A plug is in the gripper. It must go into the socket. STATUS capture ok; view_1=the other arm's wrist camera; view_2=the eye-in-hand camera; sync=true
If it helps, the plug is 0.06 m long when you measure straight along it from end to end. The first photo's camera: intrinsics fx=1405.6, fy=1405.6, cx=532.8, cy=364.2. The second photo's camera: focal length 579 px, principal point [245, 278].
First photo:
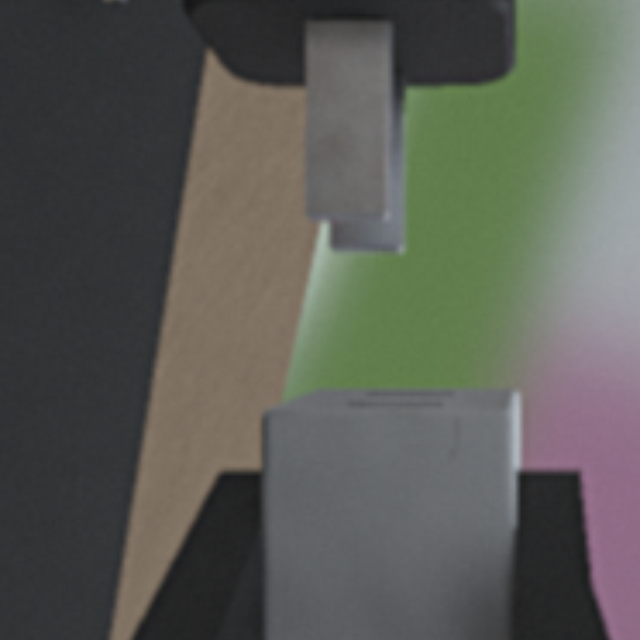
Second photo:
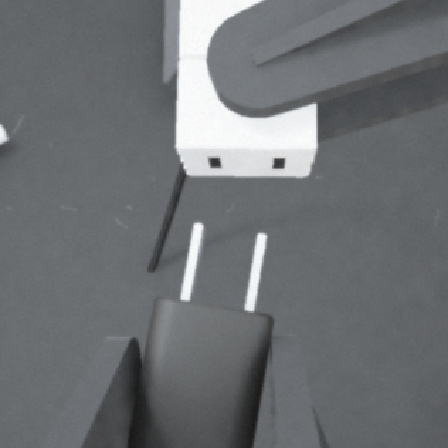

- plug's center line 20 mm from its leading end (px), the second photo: [214, 329]
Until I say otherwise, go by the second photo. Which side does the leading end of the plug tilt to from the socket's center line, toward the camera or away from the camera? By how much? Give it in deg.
1° toward
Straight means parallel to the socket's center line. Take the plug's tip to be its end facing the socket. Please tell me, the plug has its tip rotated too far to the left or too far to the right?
Too far to the right.
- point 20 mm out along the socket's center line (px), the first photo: [402, 144]
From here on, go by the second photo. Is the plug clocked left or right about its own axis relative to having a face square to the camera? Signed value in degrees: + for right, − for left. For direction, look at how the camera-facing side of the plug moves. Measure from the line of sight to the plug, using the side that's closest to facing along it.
-4
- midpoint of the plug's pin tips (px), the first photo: [357, 236]
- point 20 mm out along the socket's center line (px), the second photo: [245, 263]
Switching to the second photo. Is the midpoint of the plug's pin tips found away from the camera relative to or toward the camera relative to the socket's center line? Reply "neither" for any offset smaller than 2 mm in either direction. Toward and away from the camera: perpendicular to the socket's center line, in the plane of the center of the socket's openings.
away
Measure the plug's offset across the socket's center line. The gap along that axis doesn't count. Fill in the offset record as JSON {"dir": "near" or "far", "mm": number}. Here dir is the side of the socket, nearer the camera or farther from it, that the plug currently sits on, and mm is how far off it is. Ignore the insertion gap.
{"dir": "far", "mm": 4.1}
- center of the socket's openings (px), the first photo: [403, 398]
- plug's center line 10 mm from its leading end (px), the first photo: [358, 116]
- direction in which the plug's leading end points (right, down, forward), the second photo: [0.17, -0.98, 0.11]
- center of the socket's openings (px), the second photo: [246, 163]
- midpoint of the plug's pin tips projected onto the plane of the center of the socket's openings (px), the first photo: [358, 395]
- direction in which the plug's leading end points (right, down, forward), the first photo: [0.00, 0.99, -0.11]
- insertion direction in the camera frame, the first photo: [0.00, 1.00, 0.04]
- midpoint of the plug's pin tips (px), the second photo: [231, 231]
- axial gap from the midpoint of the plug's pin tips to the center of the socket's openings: 12.9 mm
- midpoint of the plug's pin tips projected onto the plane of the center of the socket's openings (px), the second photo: [232, 169]
